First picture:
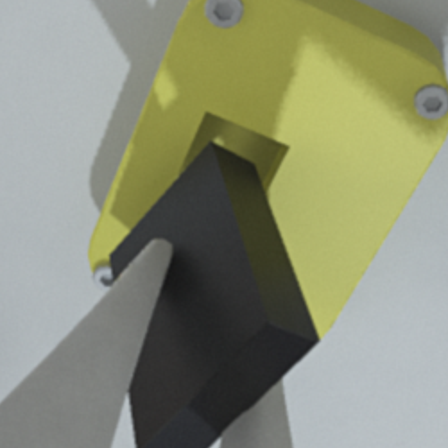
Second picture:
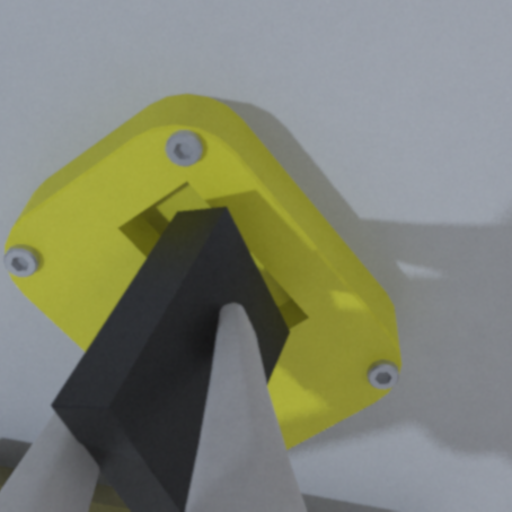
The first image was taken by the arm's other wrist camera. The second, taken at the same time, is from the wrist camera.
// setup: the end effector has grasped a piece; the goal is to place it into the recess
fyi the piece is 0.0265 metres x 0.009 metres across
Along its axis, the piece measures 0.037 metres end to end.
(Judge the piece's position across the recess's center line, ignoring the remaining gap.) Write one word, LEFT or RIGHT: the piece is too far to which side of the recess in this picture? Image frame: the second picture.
RIGHT
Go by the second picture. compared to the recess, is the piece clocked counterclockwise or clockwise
clockwise
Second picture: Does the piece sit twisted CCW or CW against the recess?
It sits twisted 17° CW.
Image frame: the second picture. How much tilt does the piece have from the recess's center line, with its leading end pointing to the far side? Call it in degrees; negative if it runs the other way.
-15
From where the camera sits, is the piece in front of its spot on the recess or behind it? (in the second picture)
in front
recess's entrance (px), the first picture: [211, 206]
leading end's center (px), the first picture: [180, 208]
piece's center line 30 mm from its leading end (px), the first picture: [216, 354]
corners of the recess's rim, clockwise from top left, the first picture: [205, 110], [290, 146], [216, 291], [138, 261]
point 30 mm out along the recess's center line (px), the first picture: [179, 327]
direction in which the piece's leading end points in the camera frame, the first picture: [-0.30, -0.59, 0.75]
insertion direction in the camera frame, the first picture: [0.01, -0.47, 0.88]
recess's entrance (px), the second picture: [216, 274]
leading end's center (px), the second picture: [236, 272]
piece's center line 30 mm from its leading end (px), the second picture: [153, 428]
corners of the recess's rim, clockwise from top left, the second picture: [117, 227], [186, 180], [309, 317], [242, 357]
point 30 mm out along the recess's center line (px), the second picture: [192, 401]
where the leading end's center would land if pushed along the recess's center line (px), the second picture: [238, 259]
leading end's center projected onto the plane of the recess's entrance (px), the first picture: [184, 196]
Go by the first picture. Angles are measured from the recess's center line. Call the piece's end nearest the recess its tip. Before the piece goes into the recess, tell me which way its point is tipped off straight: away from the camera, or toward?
Toward
